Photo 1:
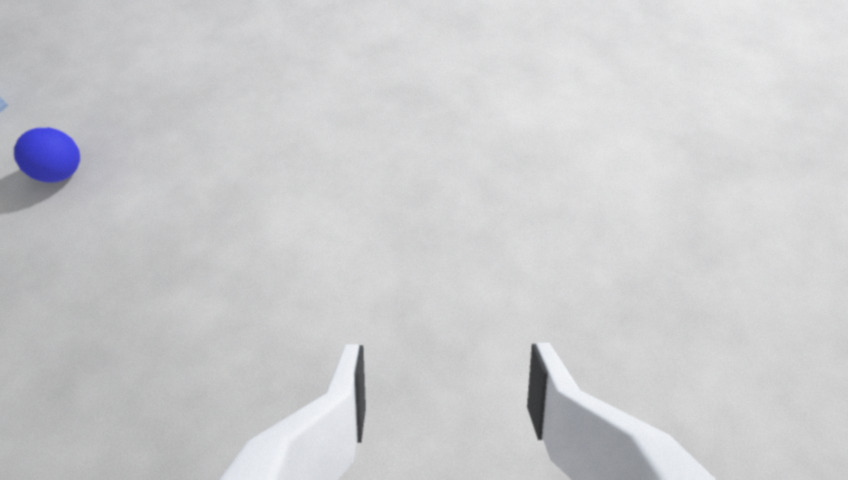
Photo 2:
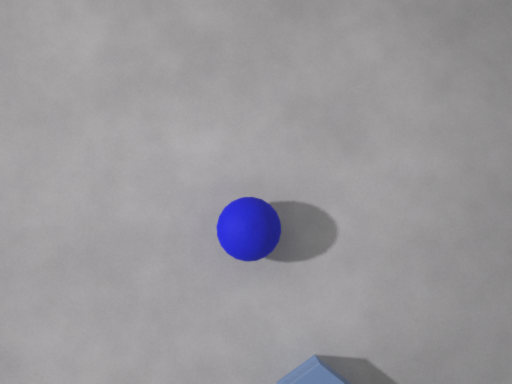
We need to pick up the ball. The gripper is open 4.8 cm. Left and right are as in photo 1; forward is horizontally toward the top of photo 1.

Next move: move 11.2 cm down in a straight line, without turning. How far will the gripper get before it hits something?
About 10.0 cm
